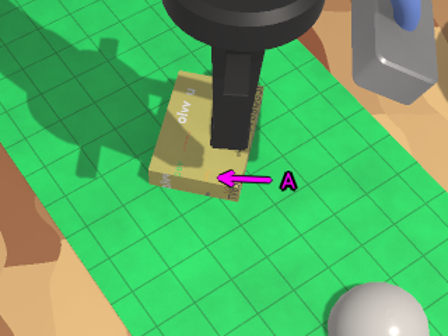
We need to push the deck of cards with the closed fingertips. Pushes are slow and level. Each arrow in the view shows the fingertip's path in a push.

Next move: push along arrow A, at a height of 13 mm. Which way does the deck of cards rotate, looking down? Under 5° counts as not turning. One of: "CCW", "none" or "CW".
CW

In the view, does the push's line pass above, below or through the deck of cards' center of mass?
Below it

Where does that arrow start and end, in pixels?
From [269, 180] to [220, 177]
